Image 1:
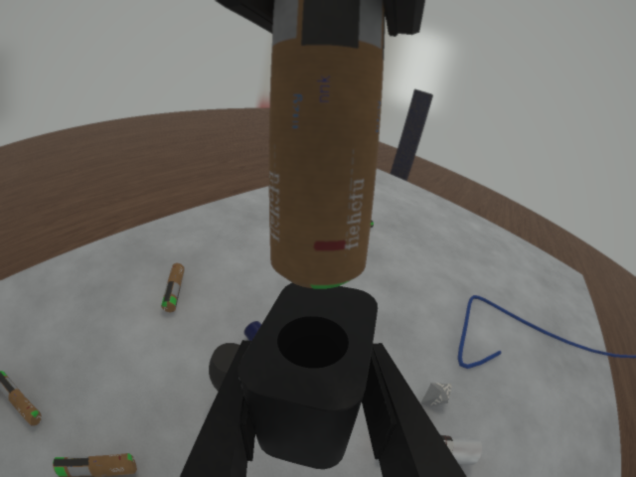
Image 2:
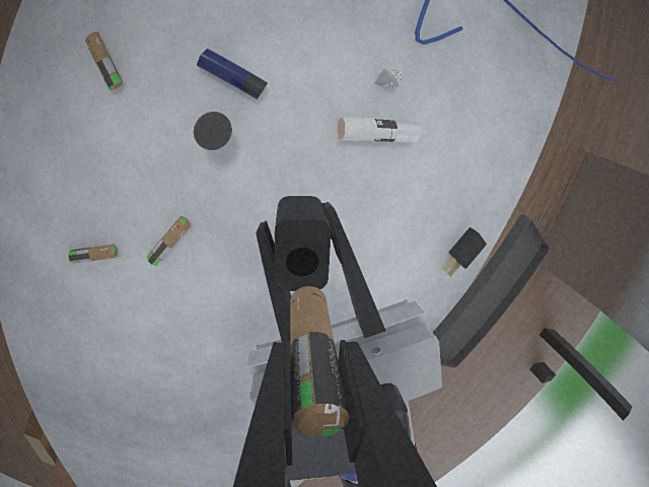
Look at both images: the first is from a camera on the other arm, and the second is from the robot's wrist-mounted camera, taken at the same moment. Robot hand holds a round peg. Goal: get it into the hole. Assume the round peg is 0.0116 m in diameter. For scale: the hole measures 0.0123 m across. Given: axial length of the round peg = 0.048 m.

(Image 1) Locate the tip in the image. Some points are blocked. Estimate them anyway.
(317, 268)
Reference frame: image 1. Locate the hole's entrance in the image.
(313, 340)
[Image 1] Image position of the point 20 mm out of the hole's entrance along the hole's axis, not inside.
(317, 236)
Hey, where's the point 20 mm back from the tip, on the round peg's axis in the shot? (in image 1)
(325, 98)
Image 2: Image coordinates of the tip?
(308, 299)
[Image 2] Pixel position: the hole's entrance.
(302, 262)
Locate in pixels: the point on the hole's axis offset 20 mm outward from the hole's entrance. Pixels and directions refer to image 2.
(305, 292)
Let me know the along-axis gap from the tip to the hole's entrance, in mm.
17.9 mm
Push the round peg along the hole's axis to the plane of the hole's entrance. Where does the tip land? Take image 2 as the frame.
(305, 272)
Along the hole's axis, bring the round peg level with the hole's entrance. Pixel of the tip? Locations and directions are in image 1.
(313, 359)
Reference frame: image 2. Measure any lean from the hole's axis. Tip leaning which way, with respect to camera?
Away from the camera.
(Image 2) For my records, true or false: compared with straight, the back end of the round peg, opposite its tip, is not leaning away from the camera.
True
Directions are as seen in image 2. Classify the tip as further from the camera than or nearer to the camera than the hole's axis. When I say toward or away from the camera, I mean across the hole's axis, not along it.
Further
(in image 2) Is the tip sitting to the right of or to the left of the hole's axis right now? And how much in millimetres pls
Right, 0.8 mm
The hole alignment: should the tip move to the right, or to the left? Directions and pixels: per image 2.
Left
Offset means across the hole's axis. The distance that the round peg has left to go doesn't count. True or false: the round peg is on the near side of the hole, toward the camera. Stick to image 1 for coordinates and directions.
True
